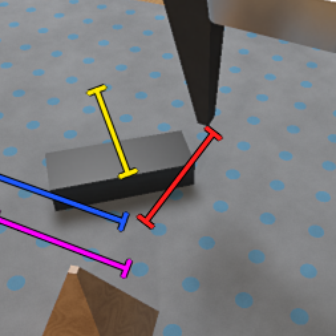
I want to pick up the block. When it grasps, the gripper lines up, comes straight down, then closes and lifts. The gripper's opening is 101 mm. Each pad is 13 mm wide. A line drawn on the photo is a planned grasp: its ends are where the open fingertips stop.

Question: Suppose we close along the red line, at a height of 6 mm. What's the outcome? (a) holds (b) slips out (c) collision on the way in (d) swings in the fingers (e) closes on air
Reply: b
